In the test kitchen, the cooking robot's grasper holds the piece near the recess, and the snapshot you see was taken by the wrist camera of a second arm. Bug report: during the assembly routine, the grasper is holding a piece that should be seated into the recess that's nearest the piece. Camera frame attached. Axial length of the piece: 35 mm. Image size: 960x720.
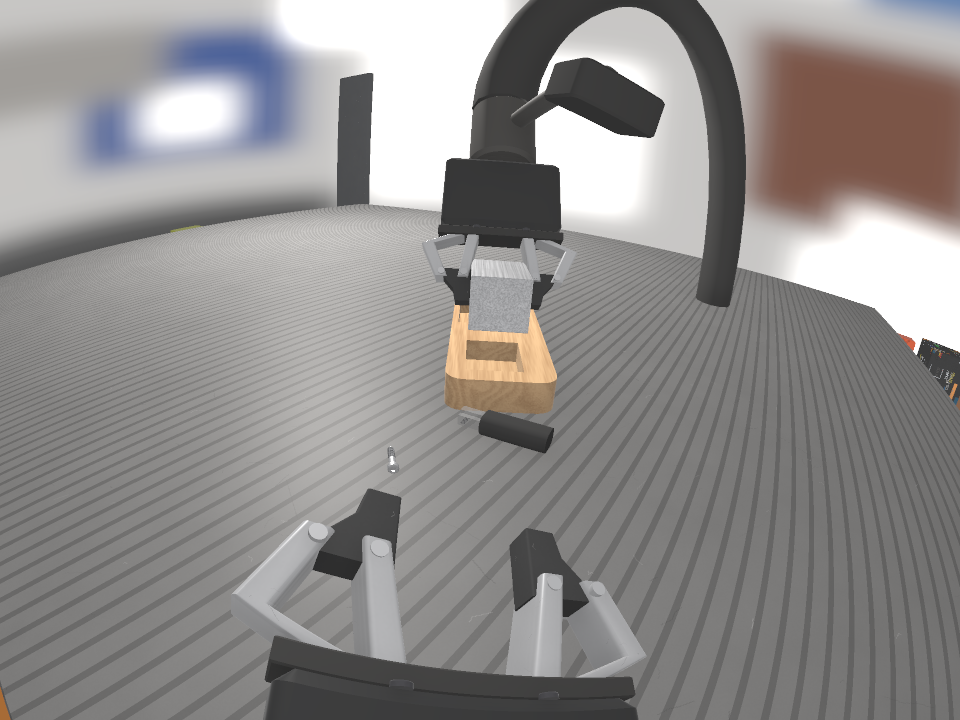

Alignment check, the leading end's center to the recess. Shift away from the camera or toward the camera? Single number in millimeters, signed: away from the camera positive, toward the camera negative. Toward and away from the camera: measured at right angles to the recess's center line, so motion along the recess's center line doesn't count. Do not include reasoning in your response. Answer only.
+0.2
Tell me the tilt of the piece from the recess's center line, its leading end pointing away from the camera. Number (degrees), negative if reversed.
0
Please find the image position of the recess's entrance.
(493, 355)
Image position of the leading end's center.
(496, 318)
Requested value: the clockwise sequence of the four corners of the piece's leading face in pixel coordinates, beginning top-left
(469, 306), (520, 309), (527, 333), (468, 329)
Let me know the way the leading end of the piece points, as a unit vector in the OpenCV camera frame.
[-0.06, 0.91, 0.41]
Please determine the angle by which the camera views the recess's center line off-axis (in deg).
67°
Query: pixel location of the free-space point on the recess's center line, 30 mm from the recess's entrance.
(496, 314)
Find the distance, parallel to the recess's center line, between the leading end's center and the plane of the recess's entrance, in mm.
27.1 mm
